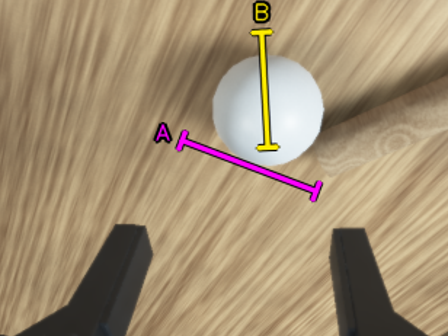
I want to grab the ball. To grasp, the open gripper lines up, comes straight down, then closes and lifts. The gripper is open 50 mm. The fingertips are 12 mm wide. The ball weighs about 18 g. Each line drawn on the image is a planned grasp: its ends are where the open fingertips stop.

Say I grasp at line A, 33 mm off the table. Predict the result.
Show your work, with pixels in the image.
Open fingertips: [182, 140] and [316, 191]
Way in: clear.
The fingers overlap it by 3 mm from their tips.
They meet a corner or a slope.
That's too steep for friction to hold.
Answer: It slips out as the fingers close.
